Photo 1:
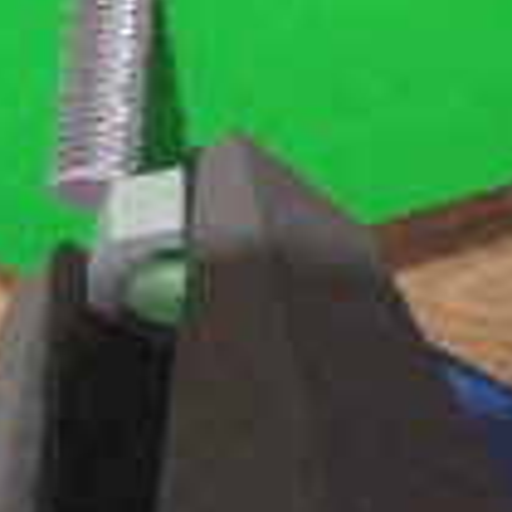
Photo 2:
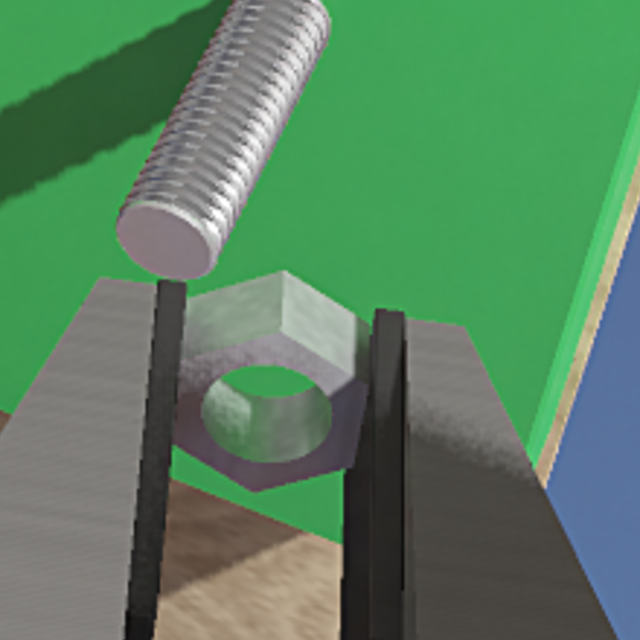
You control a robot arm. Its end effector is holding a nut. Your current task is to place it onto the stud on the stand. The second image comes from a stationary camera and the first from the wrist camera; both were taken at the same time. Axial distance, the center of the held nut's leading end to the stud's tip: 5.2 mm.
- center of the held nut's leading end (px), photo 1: [175, 224]
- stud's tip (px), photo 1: [91, 195]
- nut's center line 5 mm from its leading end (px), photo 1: [176, 269]
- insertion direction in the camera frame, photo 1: [0.06, -0.80, 0.59]
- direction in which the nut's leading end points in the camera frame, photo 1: [-0.01, -0.56, 0.83]
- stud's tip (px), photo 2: [163, 243]
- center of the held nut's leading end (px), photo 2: [270, 349]
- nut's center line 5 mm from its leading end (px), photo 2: [267, 396]
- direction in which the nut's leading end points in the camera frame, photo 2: [0.13, -0.55, 0.82]
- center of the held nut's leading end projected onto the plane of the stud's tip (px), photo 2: [295, 296]
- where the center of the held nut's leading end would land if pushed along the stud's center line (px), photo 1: [179, 166]

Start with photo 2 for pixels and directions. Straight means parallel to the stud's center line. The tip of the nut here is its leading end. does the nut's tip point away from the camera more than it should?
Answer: yes

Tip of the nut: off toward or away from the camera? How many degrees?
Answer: Away, 14°

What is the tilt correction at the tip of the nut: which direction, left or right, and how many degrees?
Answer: Right, 14°

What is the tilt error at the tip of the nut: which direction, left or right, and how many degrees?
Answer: Left, 14°

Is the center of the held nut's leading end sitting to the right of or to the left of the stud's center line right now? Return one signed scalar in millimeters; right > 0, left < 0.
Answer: 10.0

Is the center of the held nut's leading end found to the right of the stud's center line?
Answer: yes
